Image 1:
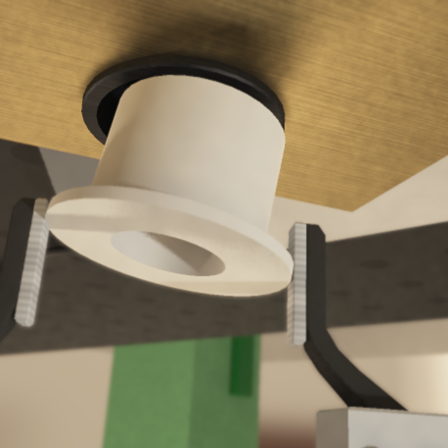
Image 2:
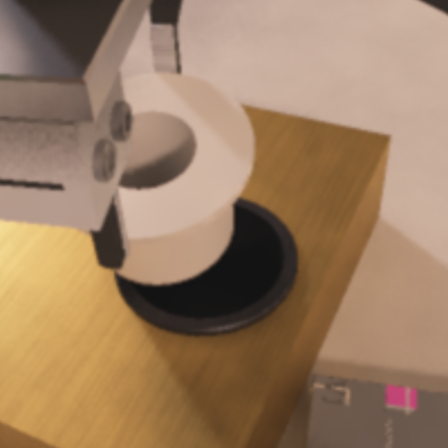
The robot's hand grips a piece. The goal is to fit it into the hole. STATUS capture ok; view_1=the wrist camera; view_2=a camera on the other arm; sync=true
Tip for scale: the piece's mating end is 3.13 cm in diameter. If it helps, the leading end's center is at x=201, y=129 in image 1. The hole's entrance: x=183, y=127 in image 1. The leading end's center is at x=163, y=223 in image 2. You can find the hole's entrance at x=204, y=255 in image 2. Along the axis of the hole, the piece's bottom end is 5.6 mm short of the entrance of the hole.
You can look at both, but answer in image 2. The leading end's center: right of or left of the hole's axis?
Left

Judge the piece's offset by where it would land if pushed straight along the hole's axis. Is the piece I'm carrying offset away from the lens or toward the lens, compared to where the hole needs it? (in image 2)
It's offset away from the lens.

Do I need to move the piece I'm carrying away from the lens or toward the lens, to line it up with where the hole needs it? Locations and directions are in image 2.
I need to move it toward the lens.

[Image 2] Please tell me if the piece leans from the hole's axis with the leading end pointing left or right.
Right

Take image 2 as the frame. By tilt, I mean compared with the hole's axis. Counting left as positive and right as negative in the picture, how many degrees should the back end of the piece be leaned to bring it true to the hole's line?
-2°

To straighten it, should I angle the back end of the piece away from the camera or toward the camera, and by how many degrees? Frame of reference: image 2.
Away from the camera, 9 degrees
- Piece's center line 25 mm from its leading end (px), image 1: x=168, y=253
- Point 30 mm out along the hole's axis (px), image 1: x=170, y=268
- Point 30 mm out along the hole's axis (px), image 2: x=193, y=151
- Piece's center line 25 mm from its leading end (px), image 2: x=145, y=150
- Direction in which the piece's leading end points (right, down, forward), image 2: [0.15, 0.55, 0.82]
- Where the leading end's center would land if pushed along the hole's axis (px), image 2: x=166, y=241
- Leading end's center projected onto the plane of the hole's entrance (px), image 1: x=203, y=103

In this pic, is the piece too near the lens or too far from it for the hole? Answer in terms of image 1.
Too near
